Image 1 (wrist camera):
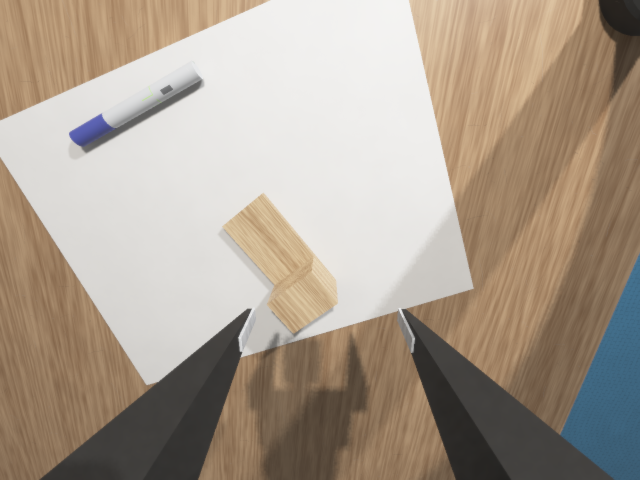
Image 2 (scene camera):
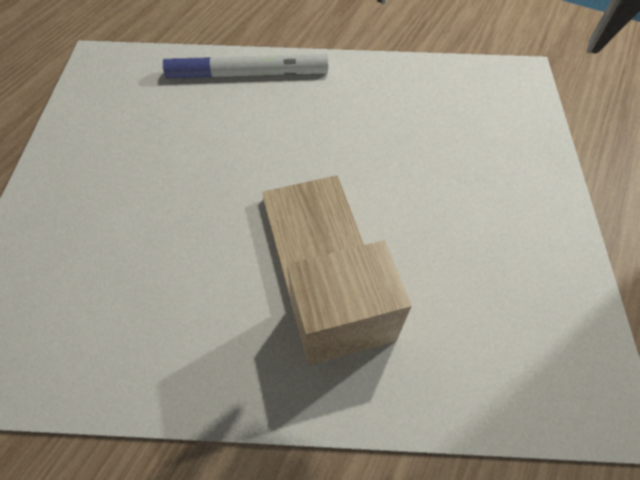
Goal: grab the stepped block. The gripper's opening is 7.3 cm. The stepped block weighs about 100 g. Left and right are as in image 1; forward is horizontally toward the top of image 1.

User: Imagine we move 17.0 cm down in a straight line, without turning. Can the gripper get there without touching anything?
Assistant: No.
